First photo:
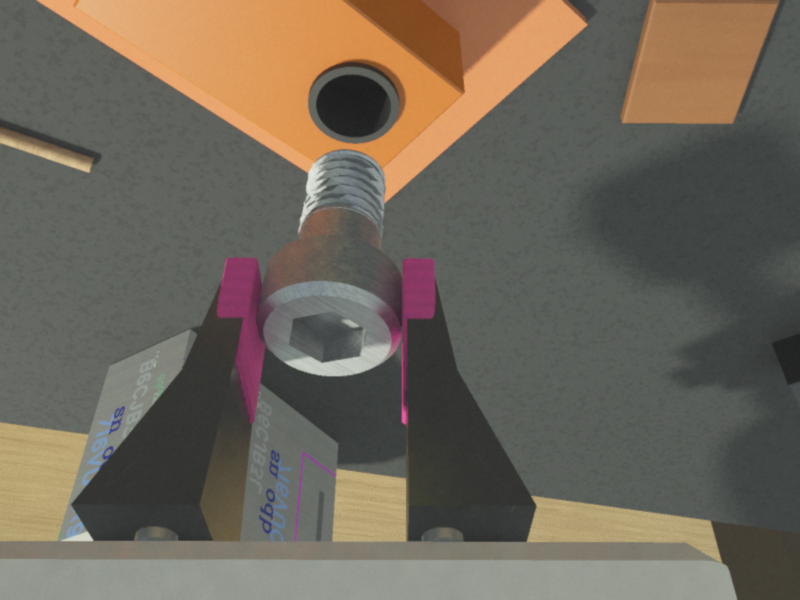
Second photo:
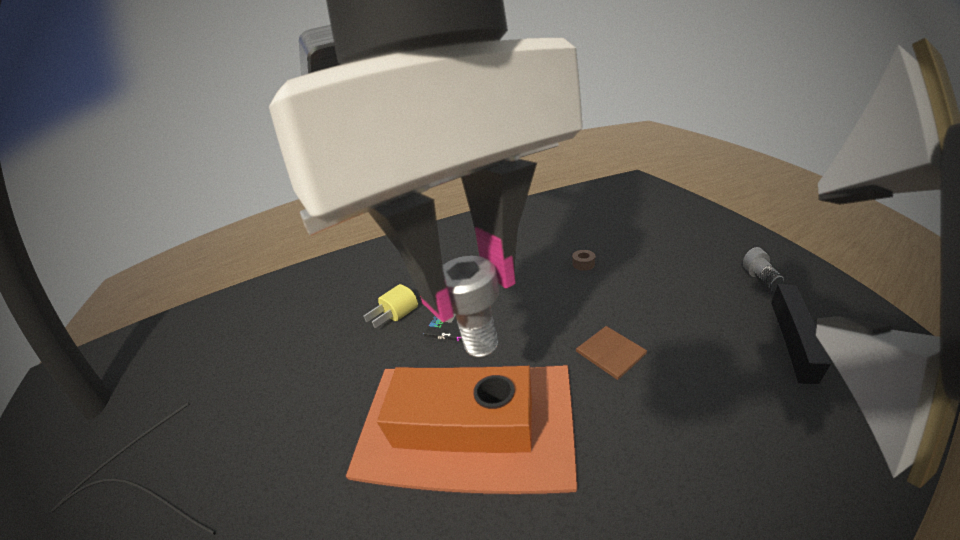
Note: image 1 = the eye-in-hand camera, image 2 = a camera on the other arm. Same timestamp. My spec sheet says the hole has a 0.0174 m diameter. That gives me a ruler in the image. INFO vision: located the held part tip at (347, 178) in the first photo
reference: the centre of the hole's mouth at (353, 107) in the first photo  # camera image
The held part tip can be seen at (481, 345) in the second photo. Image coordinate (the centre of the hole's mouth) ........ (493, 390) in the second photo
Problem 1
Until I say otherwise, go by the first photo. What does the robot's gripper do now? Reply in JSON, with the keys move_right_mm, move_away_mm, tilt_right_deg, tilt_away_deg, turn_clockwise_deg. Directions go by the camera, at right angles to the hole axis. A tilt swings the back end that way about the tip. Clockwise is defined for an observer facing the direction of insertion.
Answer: {"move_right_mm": 0.2, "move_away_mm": 3.7, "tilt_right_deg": 2, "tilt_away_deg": 0, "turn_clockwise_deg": 0}
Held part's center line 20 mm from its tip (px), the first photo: (339, 247)
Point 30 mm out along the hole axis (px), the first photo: (347, 192)
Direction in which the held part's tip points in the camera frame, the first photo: [0.04, -0.74, 0.67]
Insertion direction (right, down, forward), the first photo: [0.00, -0.75, 0.67]
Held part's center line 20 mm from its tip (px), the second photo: (473, 312)
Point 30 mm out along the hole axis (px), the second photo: (485, 349)
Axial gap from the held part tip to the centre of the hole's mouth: 29.9 mm
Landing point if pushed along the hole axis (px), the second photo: (489, 386)
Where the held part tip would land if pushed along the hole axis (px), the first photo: (353, 93)
